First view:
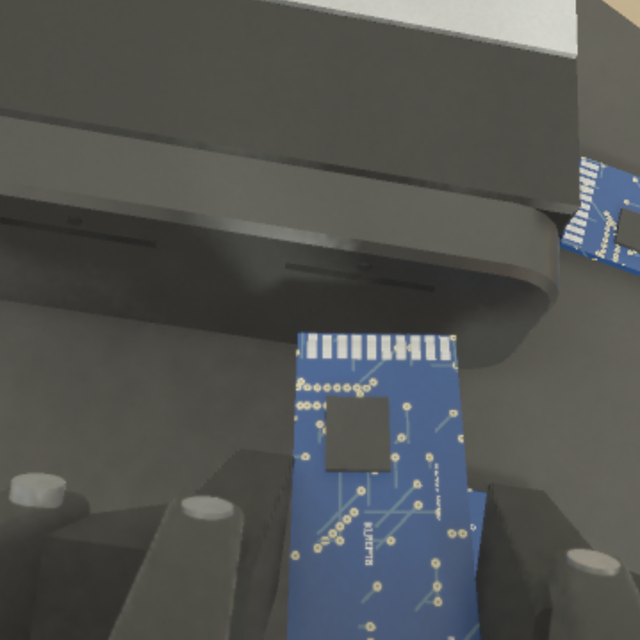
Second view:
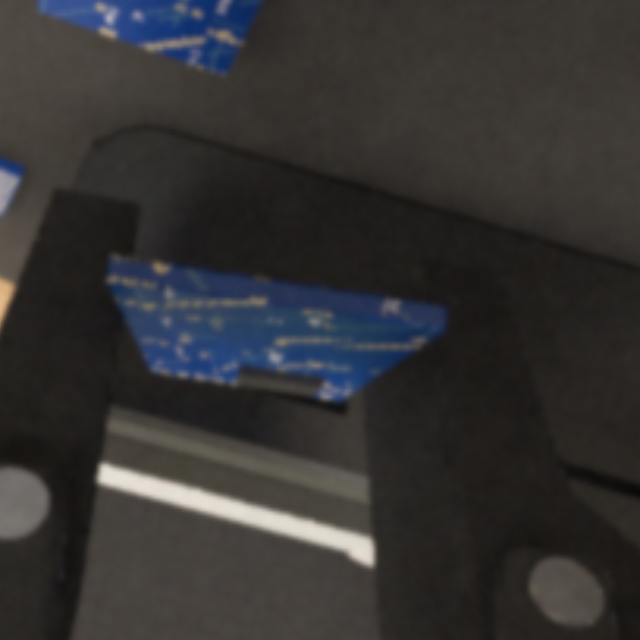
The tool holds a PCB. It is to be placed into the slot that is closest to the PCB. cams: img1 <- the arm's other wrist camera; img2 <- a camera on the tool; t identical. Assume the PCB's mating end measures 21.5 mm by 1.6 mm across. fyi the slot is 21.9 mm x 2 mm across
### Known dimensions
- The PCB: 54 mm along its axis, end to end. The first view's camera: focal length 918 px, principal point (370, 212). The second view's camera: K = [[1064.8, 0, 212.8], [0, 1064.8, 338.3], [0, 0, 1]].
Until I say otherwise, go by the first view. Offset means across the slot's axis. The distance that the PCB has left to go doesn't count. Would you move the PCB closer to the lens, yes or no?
No
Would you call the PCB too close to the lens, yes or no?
Yes
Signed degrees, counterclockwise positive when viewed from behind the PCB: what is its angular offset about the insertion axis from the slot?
+6
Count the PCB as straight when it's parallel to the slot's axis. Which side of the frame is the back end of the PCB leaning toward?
Right
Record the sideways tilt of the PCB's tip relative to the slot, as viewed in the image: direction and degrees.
Left, 6°
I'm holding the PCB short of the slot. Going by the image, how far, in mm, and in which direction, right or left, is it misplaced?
3.1 mm, right
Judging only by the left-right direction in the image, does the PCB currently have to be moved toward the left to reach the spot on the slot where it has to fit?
Yes
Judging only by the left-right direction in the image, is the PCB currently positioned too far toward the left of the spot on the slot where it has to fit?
No
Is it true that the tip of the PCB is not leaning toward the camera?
Yes
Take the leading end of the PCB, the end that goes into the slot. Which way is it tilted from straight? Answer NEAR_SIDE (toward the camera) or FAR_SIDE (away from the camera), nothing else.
FAR_SIDE
